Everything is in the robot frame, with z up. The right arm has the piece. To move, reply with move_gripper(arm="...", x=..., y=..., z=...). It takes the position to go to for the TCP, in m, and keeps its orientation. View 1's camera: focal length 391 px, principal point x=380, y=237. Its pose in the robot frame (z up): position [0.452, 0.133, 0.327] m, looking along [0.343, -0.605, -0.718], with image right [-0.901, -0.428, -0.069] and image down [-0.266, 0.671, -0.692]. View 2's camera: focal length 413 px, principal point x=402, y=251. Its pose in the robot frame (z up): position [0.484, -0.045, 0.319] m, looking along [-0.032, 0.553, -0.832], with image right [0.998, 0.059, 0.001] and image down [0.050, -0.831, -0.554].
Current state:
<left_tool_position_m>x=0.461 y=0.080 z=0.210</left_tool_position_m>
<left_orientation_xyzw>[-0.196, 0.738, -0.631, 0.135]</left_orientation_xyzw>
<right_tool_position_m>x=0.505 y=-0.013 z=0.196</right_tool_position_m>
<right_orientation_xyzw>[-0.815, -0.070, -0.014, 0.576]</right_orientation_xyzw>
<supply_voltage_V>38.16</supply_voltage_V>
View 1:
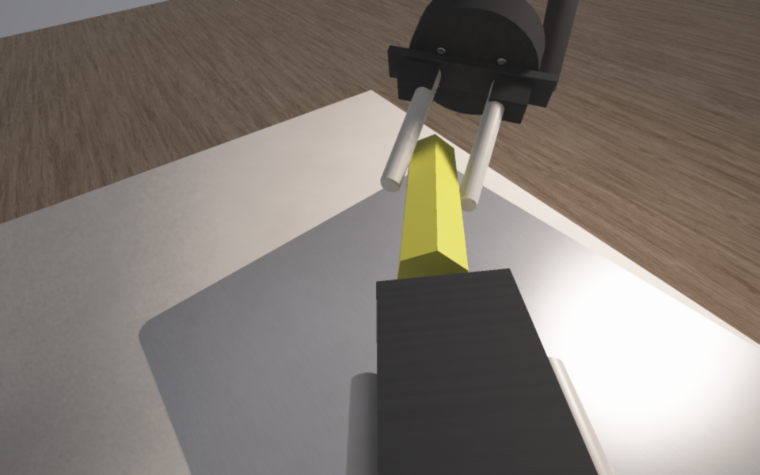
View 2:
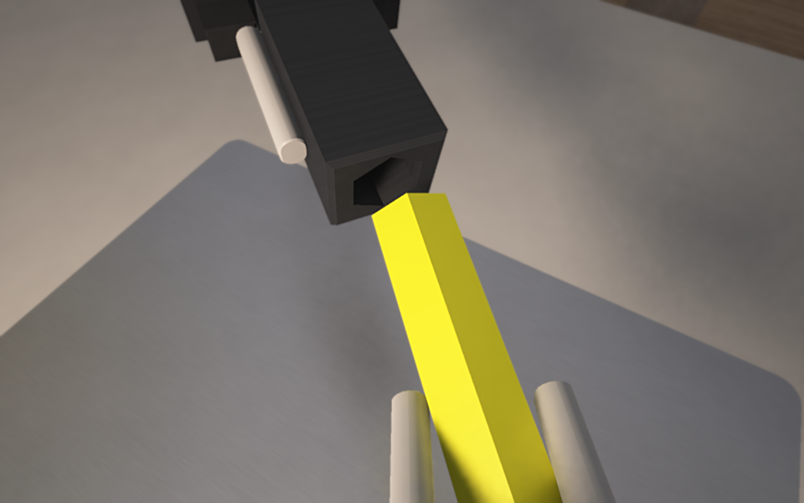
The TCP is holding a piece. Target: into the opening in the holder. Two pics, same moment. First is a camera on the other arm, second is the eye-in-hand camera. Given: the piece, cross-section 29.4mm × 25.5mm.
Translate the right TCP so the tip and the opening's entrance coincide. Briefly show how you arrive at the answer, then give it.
Now at x=0.505 y=-0.013 z=0.196
Move by x=-0.009 y=0.012 z=0.002
x: 0.505 - 0.009 = 0.496
y: -0.013 + 0.012 = -0.001
z: 0.196 + 0.002 = 0.198
So: move_gripper(arm="right", x=0.496, y=-0.001, z=0.198)
